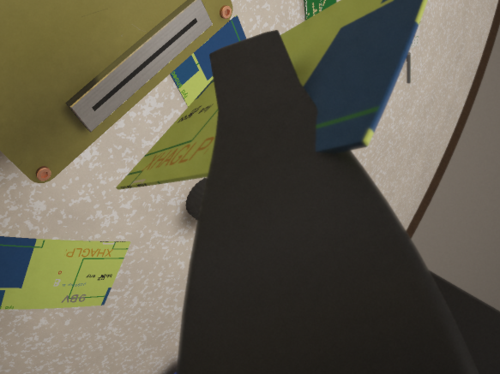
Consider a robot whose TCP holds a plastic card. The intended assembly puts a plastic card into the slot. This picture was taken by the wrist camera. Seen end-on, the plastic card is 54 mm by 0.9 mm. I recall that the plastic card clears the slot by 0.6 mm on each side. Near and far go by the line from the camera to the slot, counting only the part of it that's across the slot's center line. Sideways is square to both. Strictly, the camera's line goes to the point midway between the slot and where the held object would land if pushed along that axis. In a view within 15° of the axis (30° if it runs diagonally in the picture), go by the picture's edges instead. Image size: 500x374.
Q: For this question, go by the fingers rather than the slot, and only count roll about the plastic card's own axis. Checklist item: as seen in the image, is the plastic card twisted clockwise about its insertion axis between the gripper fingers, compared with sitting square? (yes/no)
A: Yes
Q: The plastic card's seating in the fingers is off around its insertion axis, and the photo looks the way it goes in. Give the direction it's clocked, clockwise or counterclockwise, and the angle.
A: clockwise, 4°
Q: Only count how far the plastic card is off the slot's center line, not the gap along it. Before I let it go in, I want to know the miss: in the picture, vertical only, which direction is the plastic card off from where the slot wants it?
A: Down
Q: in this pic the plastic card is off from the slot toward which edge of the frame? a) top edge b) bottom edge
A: b
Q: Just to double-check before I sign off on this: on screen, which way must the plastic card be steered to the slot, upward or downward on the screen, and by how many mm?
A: Upward, 13 mm
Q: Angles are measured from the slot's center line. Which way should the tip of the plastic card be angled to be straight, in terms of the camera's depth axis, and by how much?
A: Toward the camera, 25°
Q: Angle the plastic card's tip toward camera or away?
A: toward
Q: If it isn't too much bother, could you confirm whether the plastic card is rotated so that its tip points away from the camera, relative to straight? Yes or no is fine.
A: Yes
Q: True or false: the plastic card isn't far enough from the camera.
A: True
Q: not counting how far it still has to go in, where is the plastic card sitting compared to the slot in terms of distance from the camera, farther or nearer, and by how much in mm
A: nearer, 8 mm
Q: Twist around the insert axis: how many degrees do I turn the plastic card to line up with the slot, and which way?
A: 2°, counterclockwise
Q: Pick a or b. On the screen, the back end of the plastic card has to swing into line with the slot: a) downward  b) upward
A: a
